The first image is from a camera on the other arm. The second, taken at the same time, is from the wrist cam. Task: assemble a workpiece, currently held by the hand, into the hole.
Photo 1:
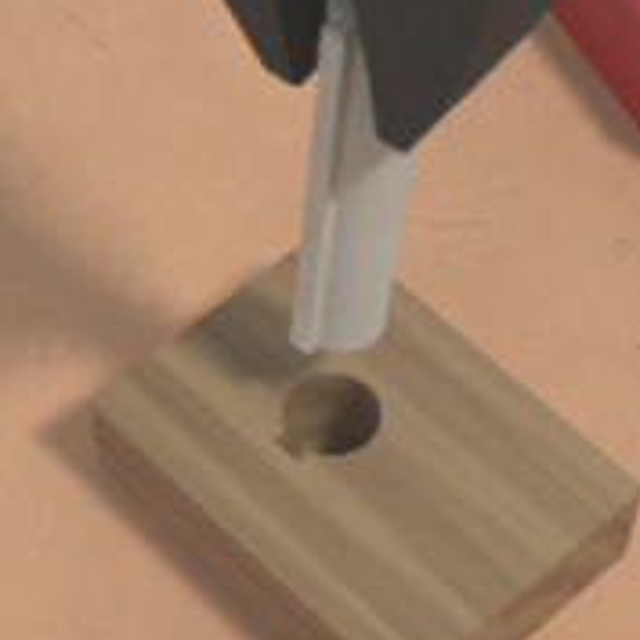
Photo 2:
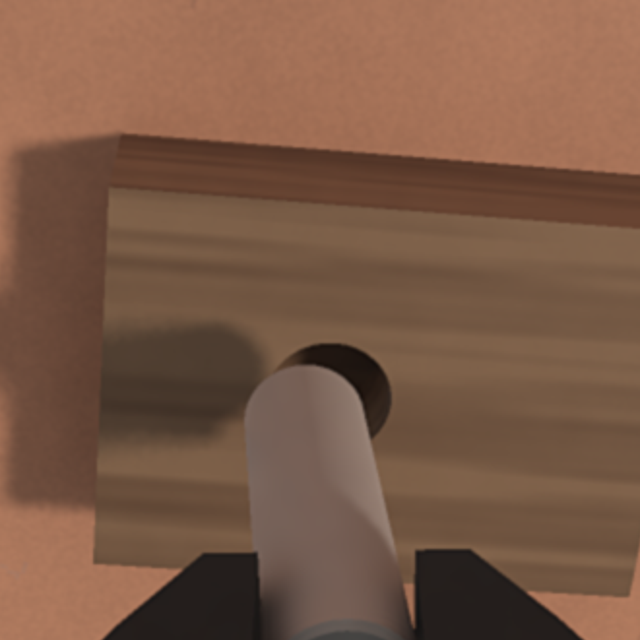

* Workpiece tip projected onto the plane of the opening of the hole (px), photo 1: [339, 380]
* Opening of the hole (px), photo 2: [328, 399]

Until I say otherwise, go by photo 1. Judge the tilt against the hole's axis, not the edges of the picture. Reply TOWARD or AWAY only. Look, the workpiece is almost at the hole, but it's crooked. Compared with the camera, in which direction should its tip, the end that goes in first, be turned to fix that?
AWAY

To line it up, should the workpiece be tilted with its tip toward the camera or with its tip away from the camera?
Tilt it 2.2° with its tip away from the camera.

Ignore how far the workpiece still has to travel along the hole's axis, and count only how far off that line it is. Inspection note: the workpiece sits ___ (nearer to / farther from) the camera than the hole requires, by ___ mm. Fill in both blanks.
Farther from, 4.9 mm

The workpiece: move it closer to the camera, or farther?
Closer

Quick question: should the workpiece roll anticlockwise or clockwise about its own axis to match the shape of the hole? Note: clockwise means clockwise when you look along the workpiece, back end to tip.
Clockwise

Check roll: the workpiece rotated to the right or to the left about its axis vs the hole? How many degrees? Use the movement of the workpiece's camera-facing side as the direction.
Right, 3.7 degrees

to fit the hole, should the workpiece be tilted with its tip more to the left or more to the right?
right
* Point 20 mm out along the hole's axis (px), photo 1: [333, 309]
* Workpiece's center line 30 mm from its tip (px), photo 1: [366, 125]
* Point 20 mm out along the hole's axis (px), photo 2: [336, 504]
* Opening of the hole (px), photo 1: [332, 414]
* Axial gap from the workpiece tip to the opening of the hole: 12.0 mm
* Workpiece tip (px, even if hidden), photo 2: [303, 418]
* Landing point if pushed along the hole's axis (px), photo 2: [301, 360]
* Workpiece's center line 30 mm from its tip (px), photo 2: [327, 577]
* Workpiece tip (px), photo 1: [339, 318]
